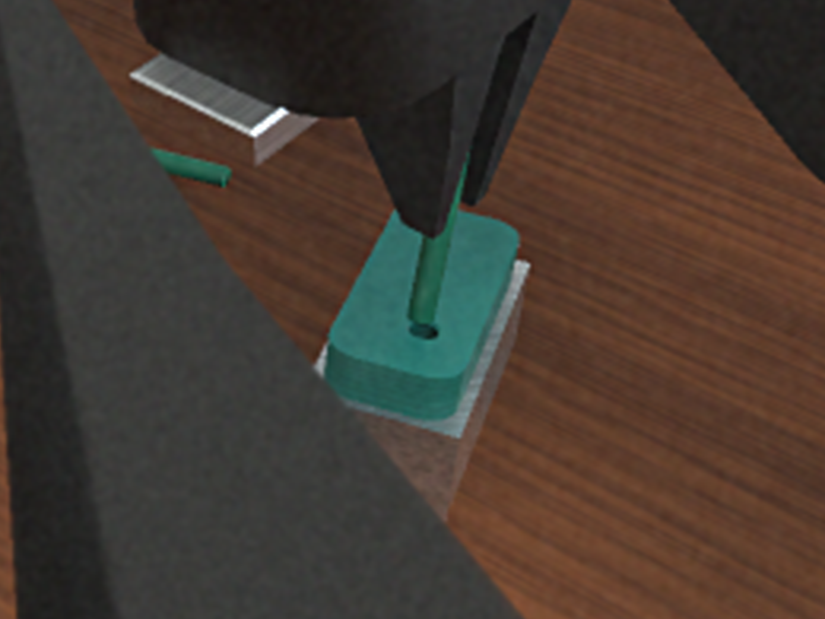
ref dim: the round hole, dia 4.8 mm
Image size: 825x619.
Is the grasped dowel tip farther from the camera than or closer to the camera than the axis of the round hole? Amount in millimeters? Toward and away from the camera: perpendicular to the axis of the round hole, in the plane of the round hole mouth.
0.5 mm farther
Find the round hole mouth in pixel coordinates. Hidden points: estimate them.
(423, 329)
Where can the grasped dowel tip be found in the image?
(419, 320)
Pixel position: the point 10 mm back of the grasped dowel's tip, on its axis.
(431, 266)
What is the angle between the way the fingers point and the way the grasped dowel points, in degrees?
20
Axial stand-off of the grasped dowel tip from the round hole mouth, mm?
1.2 mm
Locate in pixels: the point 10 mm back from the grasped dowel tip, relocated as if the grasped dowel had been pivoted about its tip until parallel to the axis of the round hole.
(428, 269)
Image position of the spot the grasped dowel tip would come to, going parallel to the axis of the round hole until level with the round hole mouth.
(418, 326)
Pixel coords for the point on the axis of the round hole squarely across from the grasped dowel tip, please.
(424, 323)
